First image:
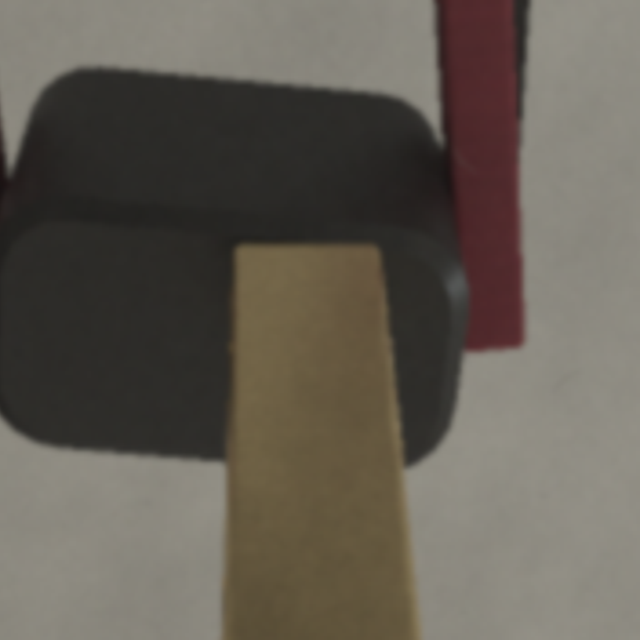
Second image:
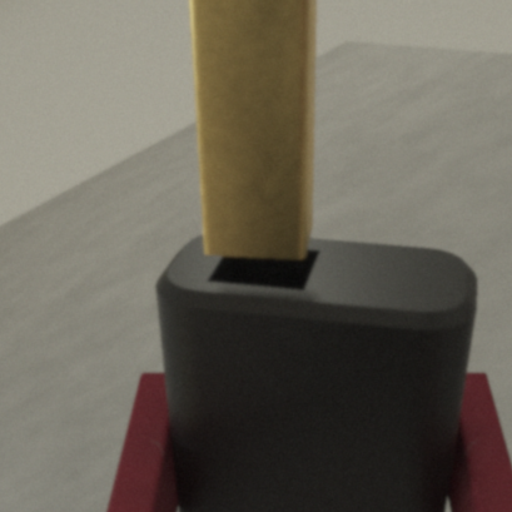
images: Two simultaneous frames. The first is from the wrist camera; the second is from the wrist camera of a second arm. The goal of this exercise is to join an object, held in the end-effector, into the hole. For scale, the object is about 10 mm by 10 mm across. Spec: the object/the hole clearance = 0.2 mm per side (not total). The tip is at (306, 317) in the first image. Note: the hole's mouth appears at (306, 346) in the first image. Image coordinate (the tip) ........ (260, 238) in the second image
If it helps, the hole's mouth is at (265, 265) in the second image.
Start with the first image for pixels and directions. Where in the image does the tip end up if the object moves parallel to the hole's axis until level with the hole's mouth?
(306, 294)

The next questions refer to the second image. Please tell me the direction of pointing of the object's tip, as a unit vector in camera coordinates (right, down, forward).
[-0.01, 0.82, 0.57]

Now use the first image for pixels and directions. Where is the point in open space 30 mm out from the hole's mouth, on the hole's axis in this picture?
(310, 522)

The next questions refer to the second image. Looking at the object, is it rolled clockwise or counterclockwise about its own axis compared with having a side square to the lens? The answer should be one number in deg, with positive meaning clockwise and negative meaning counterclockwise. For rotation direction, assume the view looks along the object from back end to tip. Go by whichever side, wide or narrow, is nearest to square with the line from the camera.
7.9

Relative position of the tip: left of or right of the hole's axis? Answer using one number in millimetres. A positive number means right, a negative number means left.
0

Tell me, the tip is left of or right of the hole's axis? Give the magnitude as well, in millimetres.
0 mm

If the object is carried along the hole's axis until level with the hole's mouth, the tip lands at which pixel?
(261, 280)

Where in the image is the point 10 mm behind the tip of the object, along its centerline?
(258, 136)

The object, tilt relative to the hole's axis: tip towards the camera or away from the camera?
Towards

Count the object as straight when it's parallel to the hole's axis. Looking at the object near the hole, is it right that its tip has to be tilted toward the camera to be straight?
No

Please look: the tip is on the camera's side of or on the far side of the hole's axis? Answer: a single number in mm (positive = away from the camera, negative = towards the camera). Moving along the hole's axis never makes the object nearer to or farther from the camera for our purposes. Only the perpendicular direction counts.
-4

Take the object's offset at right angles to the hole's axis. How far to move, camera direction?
4 mm away from the camera.

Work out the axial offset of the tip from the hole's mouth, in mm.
5

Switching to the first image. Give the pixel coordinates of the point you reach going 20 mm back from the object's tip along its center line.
(311, 439)
